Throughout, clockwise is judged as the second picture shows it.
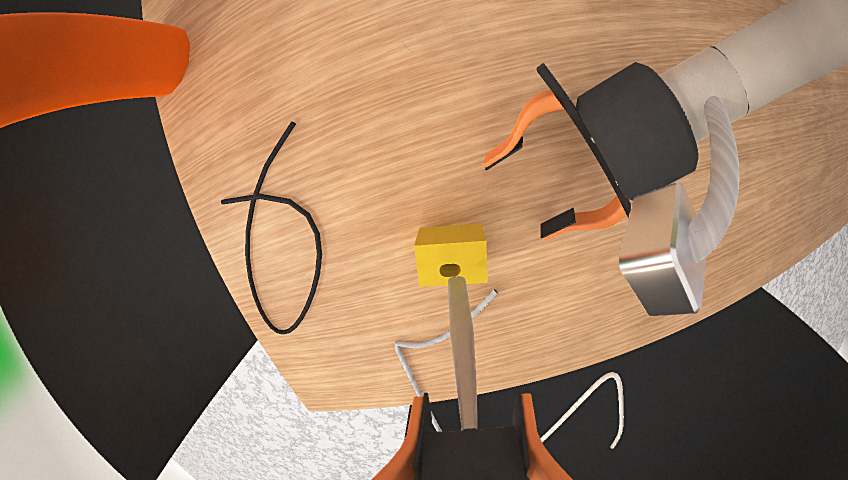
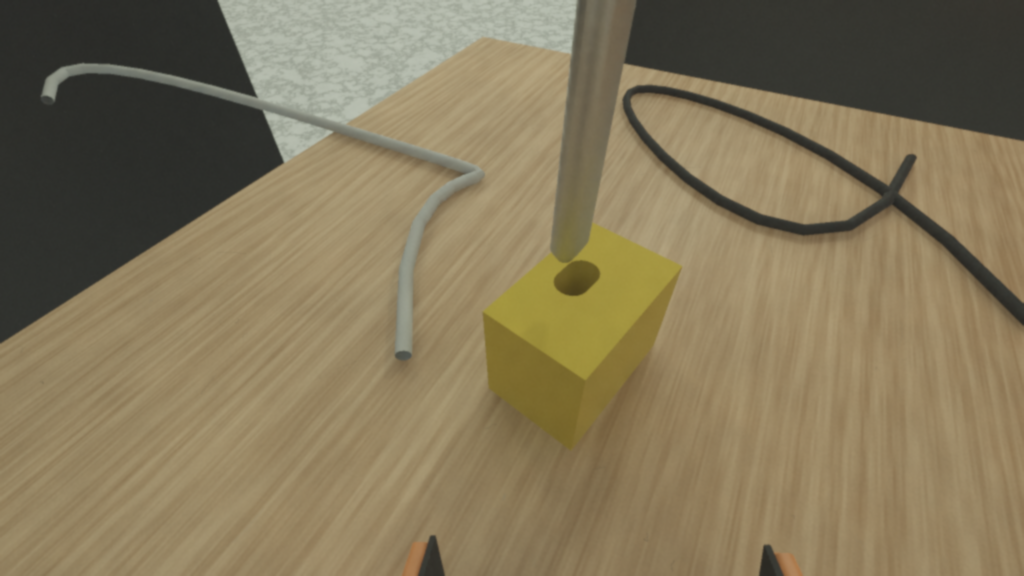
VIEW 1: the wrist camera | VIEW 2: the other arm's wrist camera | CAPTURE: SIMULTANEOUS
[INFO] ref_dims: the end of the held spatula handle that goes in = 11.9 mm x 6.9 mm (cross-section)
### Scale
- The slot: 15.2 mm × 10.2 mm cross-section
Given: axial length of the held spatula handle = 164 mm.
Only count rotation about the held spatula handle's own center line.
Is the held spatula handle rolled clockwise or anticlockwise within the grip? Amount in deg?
0°
